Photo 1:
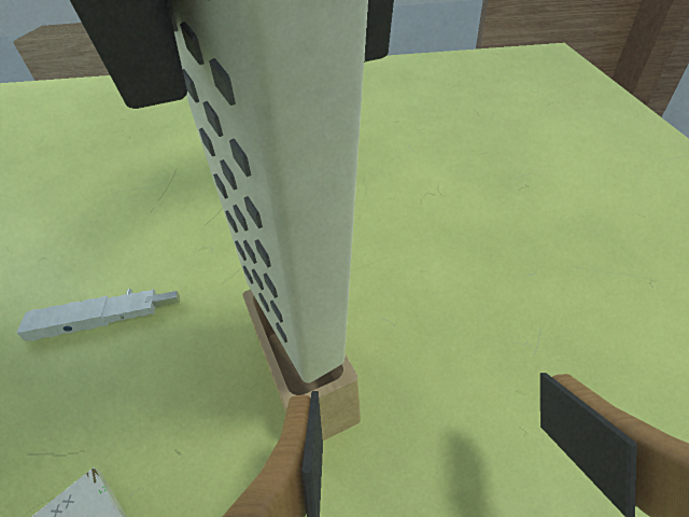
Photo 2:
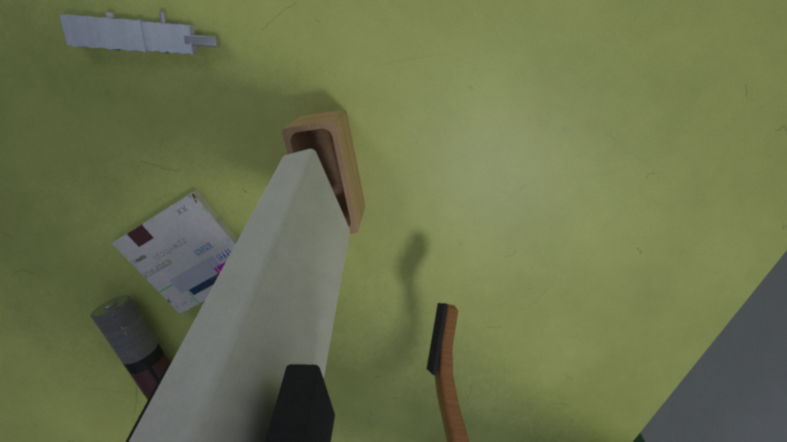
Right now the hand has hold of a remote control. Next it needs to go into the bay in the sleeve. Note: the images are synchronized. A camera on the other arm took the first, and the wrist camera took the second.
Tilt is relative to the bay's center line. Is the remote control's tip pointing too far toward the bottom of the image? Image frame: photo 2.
No
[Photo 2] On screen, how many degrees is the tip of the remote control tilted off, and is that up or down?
12°, up
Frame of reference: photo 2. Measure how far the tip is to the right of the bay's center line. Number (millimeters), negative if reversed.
0
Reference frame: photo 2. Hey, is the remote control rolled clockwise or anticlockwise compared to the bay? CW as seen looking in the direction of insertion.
anticlockwise
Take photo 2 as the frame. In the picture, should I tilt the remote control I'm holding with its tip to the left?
No
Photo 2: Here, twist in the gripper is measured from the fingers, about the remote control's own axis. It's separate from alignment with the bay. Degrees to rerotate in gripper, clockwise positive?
+13°
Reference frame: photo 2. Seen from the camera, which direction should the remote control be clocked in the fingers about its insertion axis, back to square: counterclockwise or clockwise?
clockwise
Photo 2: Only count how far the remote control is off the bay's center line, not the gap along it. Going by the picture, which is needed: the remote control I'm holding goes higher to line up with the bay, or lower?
higher
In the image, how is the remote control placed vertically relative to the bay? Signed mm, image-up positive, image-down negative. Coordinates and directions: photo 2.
-2 mm
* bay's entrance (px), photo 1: [294, 330]
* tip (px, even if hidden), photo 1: [292, 317]
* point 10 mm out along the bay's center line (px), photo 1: [289, 312]
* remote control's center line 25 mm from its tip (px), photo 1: [285, 275]
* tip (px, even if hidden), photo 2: [318, 196]
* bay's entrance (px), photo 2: [321, 183]
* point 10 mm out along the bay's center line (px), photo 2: [316, 191]
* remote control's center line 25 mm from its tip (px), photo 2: [306, 232]
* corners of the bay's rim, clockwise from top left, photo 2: [288, 133], [330, 127], [352, 228], [314, 233]
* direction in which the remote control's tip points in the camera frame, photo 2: [0.02, -0.59, 0.81]
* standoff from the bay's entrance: 10 mm
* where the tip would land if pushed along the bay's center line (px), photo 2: [323, 188]
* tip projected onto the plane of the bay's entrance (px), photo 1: [296, 335]
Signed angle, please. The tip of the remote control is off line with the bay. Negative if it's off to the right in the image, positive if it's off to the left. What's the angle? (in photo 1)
2°
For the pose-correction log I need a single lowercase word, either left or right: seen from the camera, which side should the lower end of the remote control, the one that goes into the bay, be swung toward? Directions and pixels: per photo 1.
right
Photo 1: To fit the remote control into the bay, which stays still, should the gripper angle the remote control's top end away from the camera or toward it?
Angle the top end 12 degrees away from the camera.
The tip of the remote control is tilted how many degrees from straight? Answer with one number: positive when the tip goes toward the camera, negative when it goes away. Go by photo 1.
-12°
